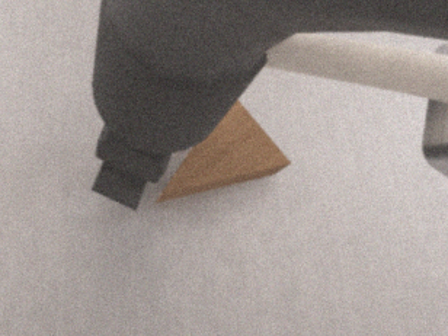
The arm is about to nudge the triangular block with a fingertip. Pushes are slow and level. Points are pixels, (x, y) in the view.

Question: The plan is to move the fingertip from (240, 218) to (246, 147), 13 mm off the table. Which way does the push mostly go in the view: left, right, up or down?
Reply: up

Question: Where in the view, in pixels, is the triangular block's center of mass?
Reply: (222, 154)

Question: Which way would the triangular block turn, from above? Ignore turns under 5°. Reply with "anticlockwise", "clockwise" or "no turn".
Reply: anticlockwise
